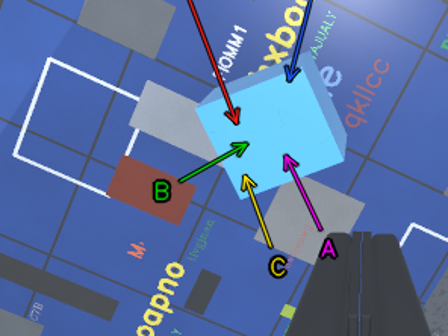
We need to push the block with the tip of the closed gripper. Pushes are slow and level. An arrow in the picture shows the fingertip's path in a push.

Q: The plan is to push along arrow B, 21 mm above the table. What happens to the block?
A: It slides along with almost no turn.

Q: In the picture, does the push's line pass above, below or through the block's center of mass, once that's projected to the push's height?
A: Through it

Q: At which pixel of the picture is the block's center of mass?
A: [276, 122]

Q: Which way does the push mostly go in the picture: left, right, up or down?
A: right

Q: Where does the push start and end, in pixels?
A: From [180, 181] to [246, 144]
